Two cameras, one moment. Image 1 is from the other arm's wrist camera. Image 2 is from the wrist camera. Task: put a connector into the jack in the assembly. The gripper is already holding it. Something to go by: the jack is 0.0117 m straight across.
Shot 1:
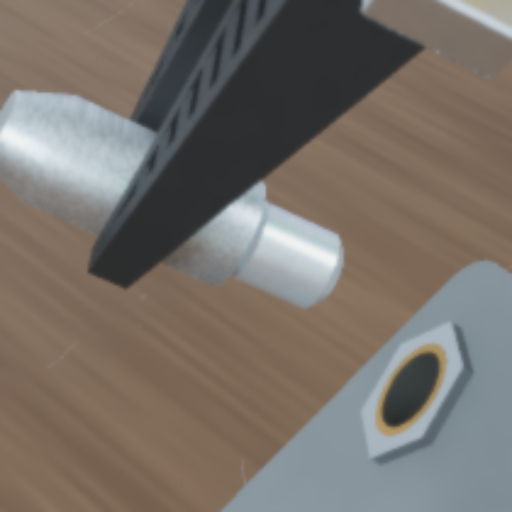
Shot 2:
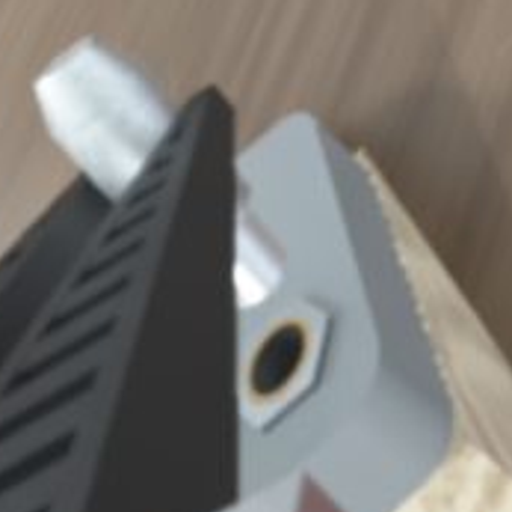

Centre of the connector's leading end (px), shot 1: [330, 275]
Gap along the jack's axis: 16 mm
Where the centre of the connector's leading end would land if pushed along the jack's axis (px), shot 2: [326, 332]
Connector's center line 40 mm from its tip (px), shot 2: [100, 100]
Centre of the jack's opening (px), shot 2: [277, 358]

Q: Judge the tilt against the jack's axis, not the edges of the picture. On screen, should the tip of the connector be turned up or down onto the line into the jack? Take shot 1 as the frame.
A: down

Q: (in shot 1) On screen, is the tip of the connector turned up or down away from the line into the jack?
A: up
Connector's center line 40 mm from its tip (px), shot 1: [57, 152]
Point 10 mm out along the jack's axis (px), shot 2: [239, 329]
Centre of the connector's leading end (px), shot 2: [265, 283]
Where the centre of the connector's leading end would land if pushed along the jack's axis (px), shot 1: [416, 333]
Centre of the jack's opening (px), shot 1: [410, 389]

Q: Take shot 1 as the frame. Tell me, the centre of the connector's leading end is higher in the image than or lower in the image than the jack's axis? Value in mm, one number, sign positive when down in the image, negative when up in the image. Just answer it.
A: -7

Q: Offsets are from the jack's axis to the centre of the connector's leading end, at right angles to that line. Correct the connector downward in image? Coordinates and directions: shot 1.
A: Yes

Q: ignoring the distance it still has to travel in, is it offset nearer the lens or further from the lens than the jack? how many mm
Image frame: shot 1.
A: further from the lens, 8 mm

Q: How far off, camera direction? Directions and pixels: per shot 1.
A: 8 mm too far from the camera.

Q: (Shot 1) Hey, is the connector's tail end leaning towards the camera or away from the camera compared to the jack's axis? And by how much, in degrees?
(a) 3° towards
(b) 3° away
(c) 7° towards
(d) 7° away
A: d

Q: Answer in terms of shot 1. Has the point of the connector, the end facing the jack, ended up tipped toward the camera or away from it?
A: Toward the camera
